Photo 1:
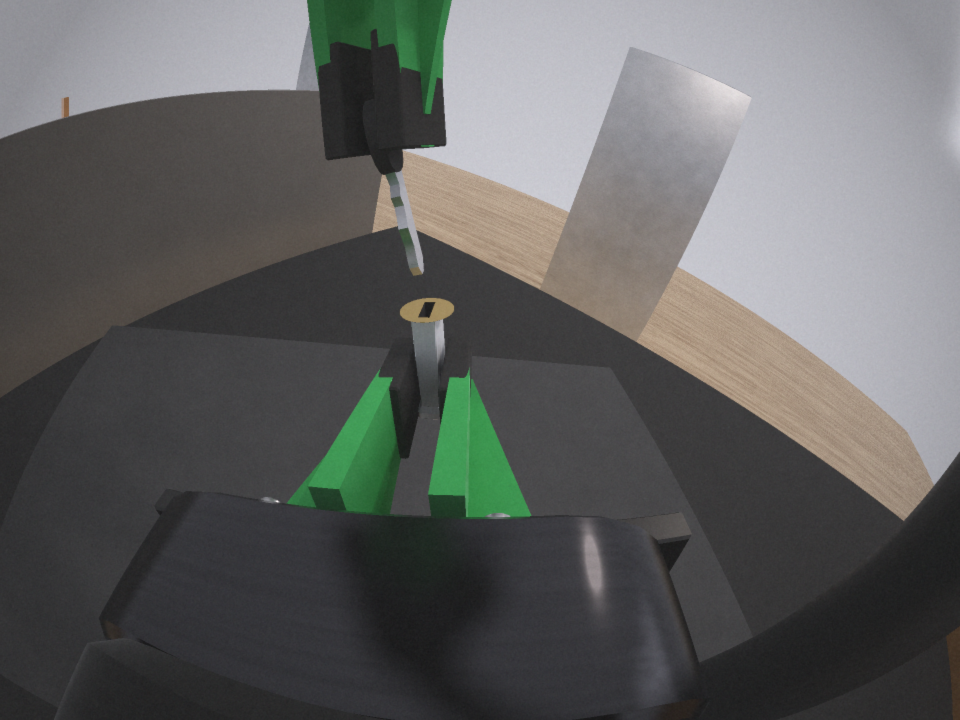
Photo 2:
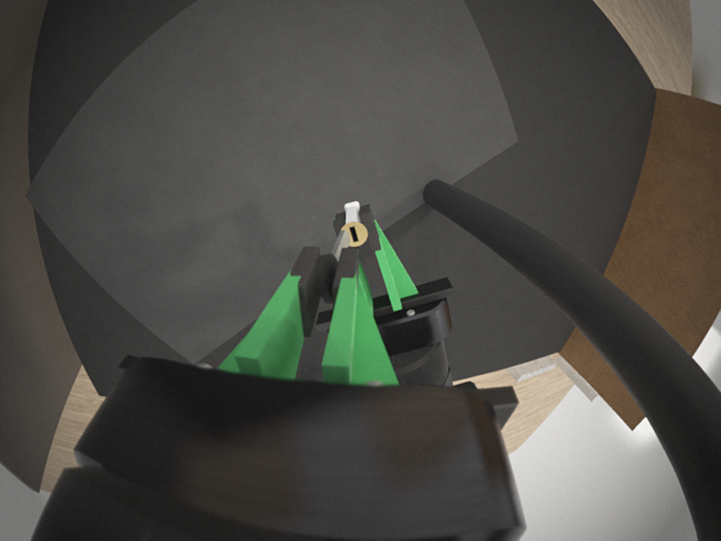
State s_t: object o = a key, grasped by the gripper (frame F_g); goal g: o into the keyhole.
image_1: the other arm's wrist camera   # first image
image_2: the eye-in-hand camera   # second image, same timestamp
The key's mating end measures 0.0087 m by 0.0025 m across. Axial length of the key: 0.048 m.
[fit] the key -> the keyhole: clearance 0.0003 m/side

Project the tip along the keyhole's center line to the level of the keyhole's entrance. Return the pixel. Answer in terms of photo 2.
(347, 228)
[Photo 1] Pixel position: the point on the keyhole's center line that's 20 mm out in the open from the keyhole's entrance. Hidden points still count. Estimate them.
(421, 238)
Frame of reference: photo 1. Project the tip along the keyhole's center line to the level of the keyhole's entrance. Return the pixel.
(421, 302)
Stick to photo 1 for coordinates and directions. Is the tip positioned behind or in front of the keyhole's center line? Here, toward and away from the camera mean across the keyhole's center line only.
behind
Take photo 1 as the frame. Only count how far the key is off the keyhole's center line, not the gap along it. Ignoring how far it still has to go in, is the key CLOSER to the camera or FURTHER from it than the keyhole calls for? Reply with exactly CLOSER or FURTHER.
FURTHER
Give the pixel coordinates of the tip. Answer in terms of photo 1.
(418, 273)
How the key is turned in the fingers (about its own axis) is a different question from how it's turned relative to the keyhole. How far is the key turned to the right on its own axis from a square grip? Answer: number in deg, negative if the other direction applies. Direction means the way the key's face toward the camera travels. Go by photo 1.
19.1
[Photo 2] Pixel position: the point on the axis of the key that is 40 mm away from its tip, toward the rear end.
(329, 282)
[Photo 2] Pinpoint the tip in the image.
(346, 235)
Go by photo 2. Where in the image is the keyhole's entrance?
(353, 234)
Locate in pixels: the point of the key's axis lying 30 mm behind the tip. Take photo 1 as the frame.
(391, 165)
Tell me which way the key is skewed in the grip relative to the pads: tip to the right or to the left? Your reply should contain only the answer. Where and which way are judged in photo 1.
right
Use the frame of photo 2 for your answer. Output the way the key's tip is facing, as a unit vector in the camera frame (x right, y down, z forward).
[0.13, -0.56, 0.82]
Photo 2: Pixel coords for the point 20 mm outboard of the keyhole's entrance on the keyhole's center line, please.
(353, 251)
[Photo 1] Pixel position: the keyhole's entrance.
(426, 309)
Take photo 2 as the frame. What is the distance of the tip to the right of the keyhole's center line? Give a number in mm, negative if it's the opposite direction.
-4
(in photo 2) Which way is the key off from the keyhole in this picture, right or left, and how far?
Left, 4 mm
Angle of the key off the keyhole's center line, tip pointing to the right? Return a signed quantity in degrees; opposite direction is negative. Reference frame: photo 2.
8.8
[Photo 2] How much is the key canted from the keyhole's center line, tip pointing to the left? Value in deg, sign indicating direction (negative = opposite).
-8.8
